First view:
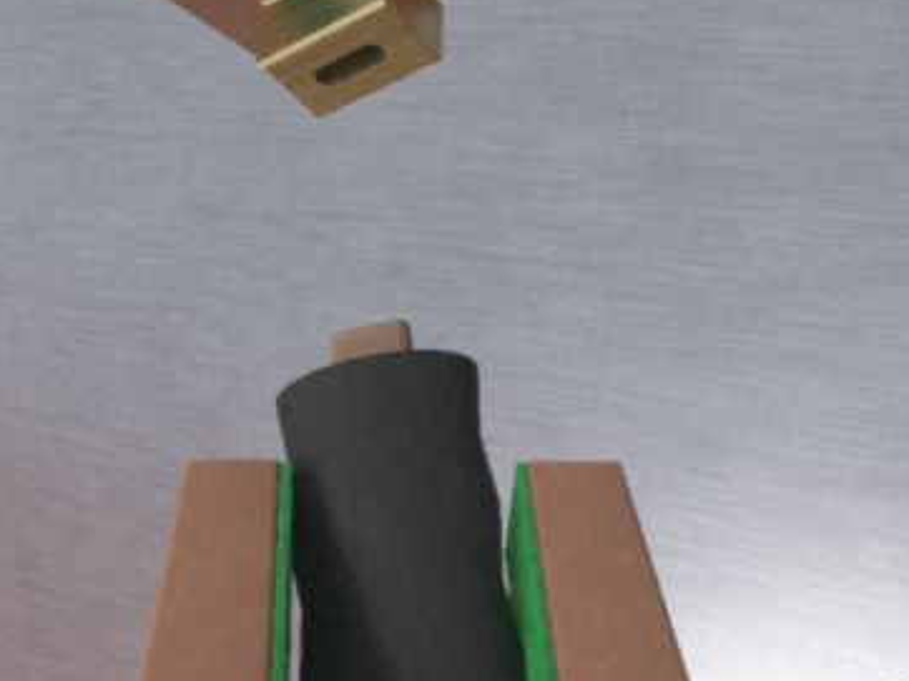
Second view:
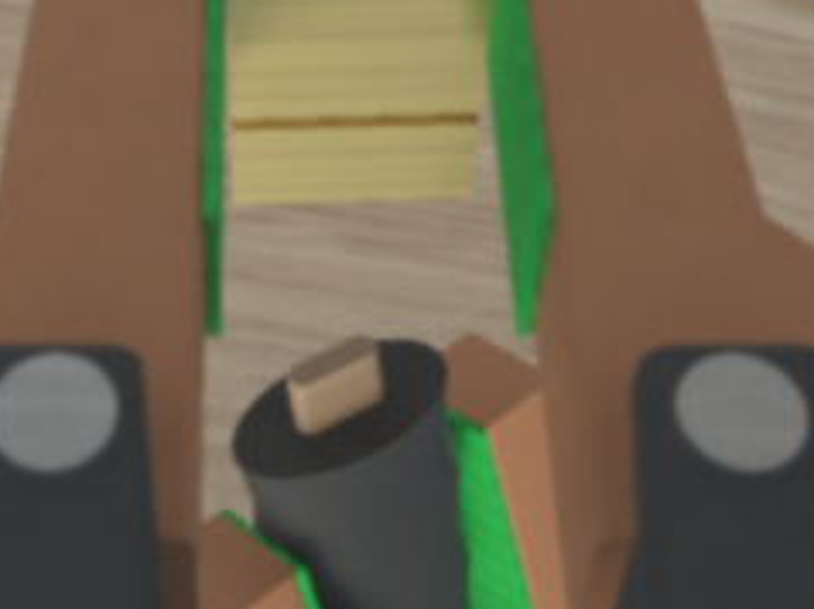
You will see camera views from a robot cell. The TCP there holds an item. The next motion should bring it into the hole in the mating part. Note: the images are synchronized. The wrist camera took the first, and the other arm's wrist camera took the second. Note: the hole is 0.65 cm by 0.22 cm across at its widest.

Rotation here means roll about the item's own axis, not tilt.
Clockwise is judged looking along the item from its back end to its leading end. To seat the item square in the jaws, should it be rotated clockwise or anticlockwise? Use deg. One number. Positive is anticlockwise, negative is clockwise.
-13
